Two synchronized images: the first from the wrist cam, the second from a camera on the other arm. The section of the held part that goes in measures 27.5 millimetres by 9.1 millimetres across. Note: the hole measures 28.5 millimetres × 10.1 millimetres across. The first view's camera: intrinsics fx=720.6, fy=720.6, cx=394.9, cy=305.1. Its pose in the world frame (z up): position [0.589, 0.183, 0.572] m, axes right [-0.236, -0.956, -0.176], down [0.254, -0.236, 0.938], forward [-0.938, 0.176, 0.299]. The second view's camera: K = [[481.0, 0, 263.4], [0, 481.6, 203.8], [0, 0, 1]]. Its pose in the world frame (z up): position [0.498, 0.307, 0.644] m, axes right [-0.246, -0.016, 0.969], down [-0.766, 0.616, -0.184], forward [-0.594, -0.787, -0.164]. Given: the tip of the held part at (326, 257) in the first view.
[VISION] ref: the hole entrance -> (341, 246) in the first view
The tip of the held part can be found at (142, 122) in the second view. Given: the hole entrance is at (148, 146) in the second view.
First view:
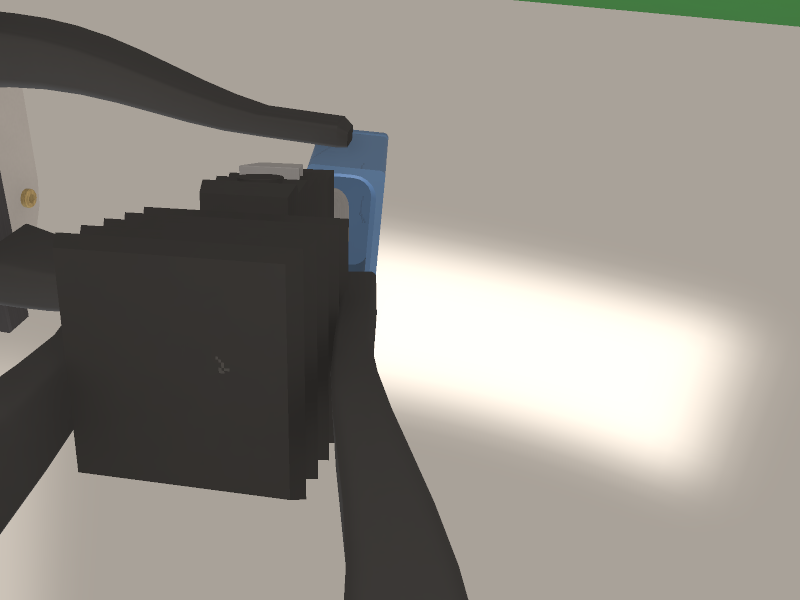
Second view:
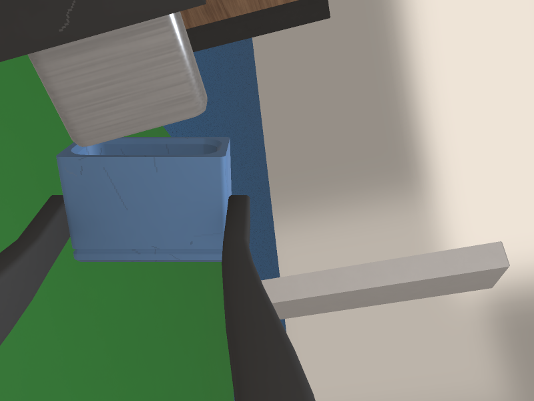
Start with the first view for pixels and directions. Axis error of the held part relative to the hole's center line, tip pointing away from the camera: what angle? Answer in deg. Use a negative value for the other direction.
12

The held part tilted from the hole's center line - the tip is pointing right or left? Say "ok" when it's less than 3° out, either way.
Right

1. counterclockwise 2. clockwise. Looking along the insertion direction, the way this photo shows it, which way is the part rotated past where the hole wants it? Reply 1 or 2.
1

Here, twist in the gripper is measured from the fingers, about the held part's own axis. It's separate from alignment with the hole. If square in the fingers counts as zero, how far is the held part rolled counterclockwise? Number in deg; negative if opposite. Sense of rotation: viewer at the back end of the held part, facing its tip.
-1

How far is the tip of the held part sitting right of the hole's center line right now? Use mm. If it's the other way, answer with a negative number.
-2.3

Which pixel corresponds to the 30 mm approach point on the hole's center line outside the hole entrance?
(326, 328)

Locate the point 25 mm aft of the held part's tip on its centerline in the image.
(283, 291)

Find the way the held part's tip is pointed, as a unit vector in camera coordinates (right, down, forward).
[0.19, -0.28, 0.94]

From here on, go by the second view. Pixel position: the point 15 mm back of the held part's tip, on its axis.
(112, 49)

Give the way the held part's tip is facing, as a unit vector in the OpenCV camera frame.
[0.23, 0.80, 0.56]

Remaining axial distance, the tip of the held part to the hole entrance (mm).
5.5 mm

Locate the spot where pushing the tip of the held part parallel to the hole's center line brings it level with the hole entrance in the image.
(145, 149)

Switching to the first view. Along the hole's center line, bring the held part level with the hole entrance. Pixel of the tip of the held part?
(329, 245)

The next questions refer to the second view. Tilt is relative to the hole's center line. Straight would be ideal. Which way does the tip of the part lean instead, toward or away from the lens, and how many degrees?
Away from the lens, 8°

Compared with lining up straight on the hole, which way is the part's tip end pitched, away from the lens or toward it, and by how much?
Away from the lens, 8°

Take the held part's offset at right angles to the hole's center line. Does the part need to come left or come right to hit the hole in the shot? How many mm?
Right, 0.6 mm

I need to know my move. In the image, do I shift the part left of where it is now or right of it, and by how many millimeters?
Right of it, 0.6 mm
